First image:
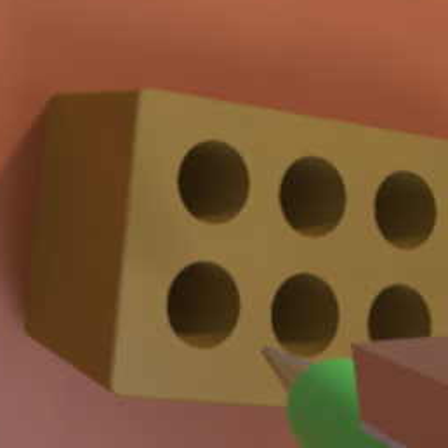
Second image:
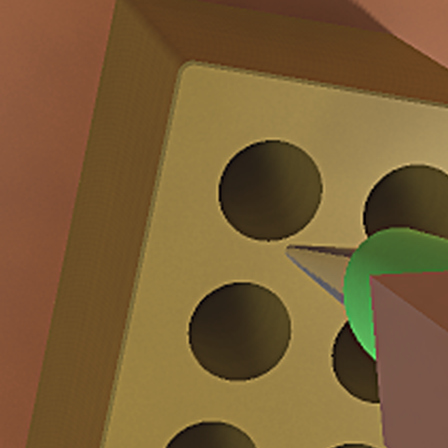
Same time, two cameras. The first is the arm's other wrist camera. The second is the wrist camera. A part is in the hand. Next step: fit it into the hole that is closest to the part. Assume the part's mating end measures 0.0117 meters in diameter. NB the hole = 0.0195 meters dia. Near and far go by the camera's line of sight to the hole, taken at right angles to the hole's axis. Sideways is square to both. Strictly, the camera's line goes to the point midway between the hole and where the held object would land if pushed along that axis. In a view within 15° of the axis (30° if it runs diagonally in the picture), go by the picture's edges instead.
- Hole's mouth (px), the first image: (203, 304)
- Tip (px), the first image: (267, 352)
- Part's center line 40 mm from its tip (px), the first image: (362, 430)
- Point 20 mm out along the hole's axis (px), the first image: (267, 328)
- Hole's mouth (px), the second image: (270, 191)
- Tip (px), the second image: (292, 252)
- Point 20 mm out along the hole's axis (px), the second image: (321, 253)
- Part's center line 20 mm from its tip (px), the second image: (354, 278)
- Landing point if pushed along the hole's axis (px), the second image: (245, 191)
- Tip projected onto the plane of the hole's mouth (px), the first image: (205, 325)
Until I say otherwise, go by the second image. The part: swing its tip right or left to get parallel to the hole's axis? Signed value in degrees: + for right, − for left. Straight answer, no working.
14.3
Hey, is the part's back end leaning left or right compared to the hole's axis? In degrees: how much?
Right, 14.3 degrees
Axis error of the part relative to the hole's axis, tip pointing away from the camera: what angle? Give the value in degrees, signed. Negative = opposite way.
16.3
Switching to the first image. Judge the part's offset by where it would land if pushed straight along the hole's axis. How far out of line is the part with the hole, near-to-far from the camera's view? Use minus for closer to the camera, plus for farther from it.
+1.9 mm
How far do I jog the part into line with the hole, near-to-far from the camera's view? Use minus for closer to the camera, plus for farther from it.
-1.9 mm
